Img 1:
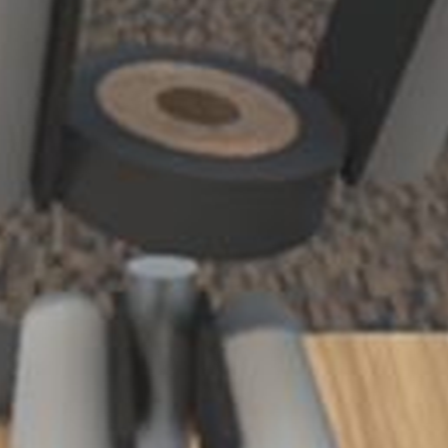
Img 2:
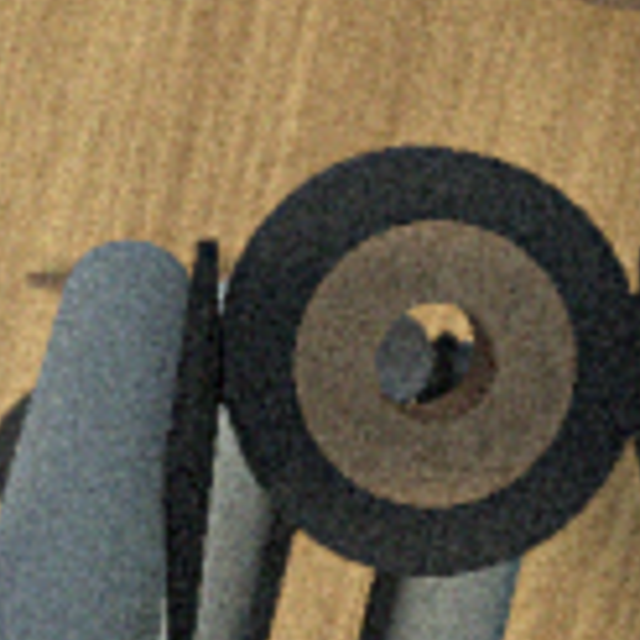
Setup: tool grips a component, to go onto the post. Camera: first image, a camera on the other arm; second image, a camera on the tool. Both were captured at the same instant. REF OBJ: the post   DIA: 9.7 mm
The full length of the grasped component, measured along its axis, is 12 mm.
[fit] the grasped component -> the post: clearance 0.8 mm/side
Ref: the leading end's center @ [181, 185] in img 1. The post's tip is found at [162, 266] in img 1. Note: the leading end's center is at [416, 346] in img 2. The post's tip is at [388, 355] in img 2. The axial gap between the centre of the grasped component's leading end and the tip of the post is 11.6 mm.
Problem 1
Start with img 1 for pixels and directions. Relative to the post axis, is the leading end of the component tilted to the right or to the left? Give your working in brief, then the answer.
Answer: Leading end at [181, 185]
10 mm back along its center line: [195, 120]
If it were straight, that would be at [182, 113]
The difference has a component of 12.5 px to the right
At about 7.55 px/mm, that's 12.5 / 7.55 = 1.7 mm
Its rear end leans asin(1.7 / 10) = 10° that way, so its leading end points to the left
Answer: left

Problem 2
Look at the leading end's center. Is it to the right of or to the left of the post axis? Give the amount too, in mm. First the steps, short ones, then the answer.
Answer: Leading end at [181, 185], post at [162, 266]
Gap along the axis ≈ 11.6 mm
Pushed straight on, it lands at [179, 267]
Its miss has a component of 16.8 px to the right
Scale that way ≈ 7.25 px/mm
Offset = 16.8 / 7.25 = 2.3 mm
Answer: right, 2.3 mm

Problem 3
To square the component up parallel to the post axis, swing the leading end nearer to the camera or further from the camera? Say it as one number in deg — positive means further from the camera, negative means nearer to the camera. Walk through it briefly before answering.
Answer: If it were straight, the component would be seen about 76° from end-on
It's seen about 62° from end-on
Its rear end leans 76 - 62 = 14° nearer to the camera, so its leading end points further from the camera
Answer: -14
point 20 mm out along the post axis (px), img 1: [164, 124]
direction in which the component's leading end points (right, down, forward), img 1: [-0.15, 0.85, 0.51]
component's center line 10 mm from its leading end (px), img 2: [432, 361]
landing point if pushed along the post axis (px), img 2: [408, 363]
